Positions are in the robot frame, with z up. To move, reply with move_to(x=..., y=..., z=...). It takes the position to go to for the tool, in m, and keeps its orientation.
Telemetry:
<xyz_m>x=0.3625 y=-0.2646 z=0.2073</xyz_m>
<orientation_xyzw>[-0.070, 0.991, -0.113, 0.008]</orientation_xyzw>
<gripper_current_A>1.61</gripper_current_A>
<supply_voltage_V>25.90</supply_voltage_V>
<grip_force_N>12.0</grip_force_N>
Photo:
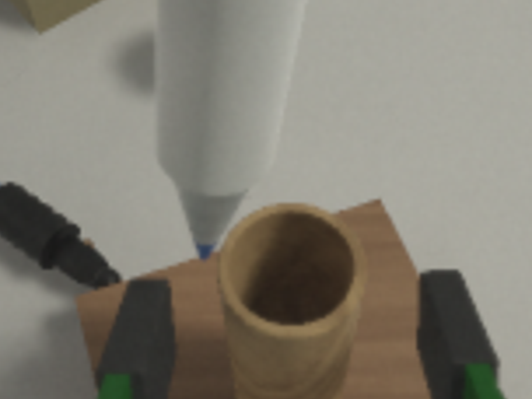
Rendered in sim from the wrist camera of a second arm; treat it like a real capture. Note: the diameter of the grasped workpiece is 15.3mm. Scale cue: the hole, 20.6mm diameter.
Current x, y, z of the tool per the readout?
x=0.3625 y=-0.2646 z=0.2073

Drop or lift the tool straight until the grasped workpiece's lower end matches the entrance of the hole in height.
move_to(x=0.3625, y=-0.2646, z=0.2010)
